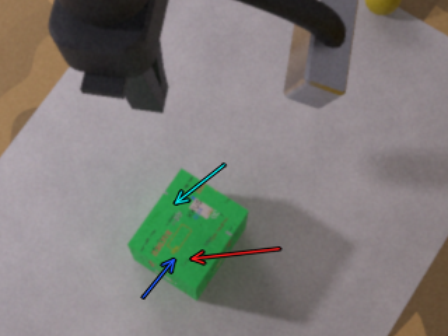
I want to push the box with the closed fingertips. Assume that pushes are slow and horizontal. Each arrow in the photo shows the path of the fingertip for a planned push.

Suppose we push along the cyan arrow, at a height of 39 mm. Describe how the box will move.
It slides, and turns counterclockwise by about 30° (seen from above).
